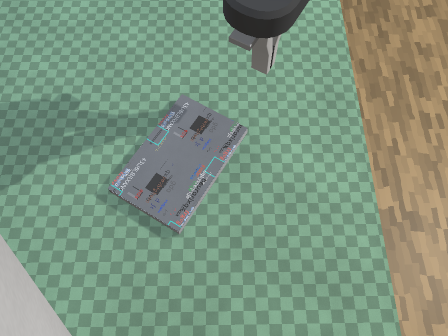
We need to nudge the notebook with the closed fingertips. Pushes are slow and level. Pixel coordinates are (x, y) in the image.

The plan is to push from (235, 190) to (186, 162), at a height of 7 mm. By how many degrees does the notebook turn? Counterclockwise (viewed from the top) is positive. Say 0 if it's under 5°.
0
